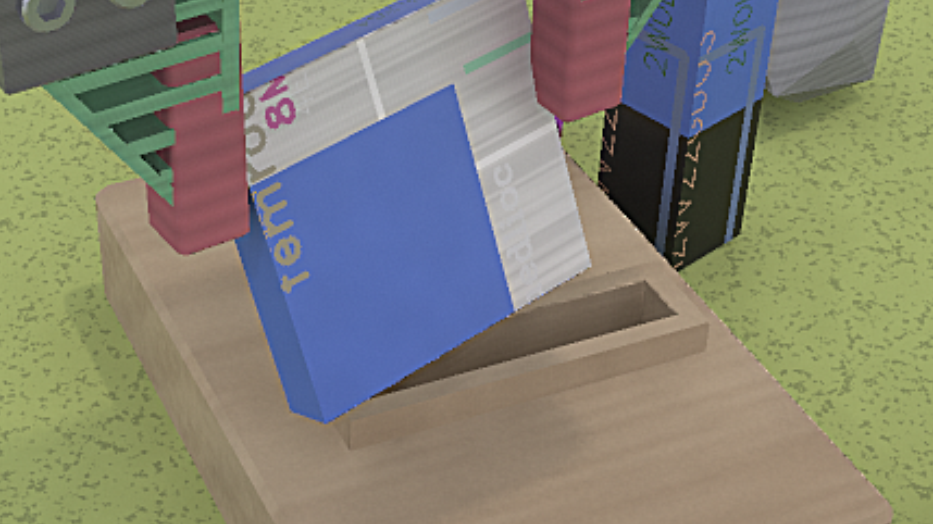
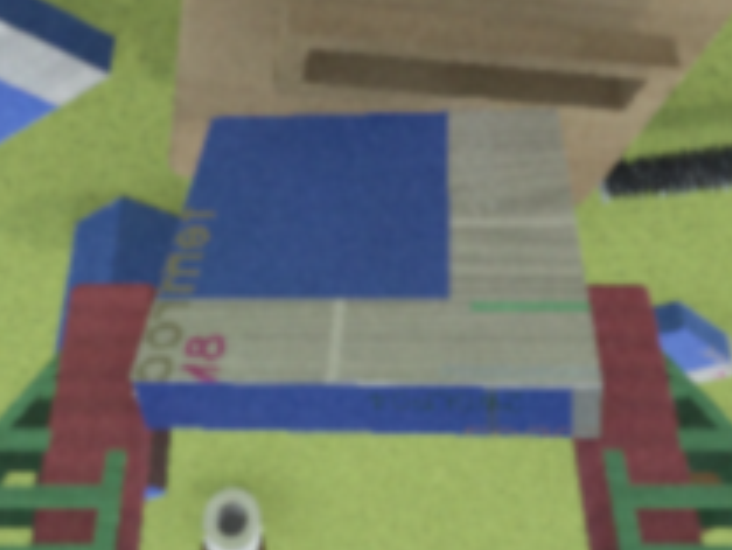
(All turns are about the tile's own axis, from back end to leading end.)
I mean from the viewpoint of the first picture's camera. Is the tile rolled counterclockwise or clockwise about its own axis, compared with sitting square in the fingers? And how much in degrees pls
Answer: 6° counterclockwise
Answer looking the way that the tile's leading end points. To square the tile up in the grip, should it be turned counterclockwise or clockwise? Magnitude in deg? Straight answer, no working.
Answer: 6° clockwise
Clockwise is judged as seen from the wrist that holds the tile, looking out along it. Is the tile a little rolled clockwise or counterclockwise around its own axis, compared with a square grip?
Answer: Counterclockwise
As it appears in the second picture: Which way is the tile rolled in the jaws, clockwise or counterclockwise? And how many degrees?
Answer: 6° counterclockwise
